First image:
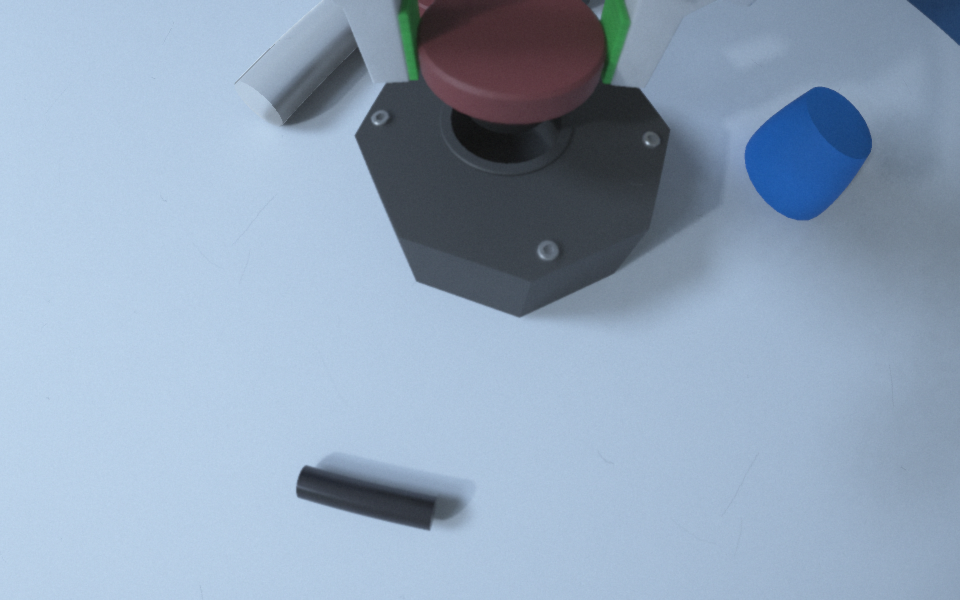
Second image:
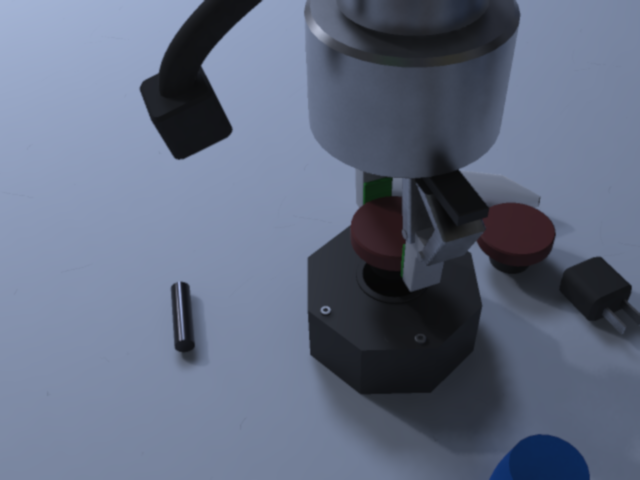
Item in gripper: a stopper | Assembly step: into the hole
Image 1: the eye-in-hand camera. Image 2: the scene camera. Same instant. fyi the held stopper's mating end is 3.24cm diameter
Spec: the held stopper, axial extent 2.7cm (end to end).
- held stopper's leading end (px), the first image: (507, 98)
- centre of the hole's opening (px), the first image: (506, 117)
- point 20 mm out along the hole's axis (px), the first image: (509, 72)
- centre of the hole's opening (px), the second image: (393, 273)
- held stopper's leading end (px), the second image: (393, 262)
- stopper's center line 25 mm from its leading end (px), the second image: (395, 228)
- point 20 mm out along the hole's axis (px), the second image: (394, 247)
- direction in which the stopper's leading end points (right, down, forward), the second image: [0.03, 0.70, 0.71]
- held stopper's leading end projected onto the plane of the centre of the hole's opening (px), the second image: (392, 273)
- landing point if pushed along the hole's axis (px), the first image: (506, 118)

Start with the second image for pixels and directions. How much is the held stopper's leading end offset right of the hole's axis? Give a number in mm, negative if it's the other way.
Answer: -0.2
